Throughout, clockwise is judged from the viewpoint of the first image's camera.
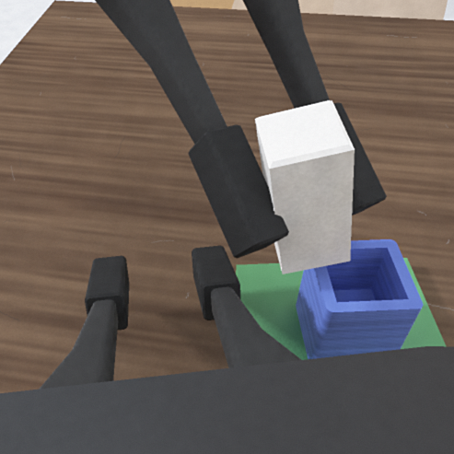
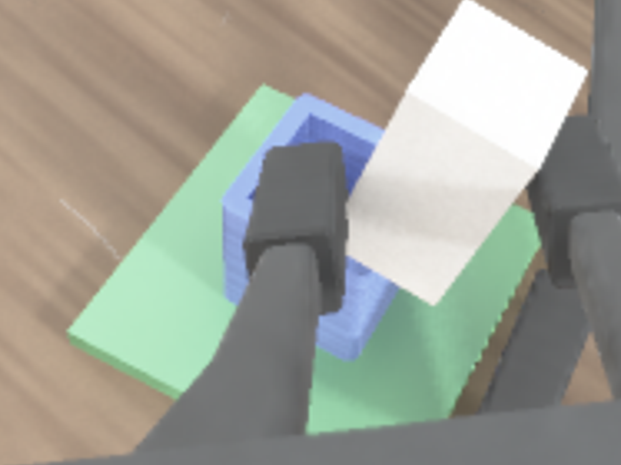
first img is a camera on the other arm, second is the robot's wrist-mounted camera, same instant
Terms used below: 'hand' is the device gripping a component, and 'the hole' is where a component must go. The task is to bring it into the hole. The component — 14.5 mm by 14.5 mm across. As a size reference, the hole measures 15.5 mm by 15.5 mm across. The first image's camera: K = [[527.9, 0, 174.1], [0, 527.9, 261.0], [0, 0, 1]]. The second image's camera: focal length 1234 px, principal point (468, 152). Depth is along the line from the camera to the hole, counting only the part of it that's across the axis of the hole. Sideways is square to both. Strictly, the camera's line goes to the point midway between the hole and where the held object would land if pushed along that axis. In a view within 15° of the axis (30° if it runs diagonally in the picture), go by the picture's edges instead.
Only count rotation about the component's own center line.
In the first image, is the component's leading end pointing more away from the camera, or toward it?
away
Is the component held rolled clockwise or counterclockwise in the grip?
clockwise
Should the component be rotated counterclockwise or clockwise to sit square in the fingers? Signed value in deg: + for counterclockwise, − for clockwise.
30
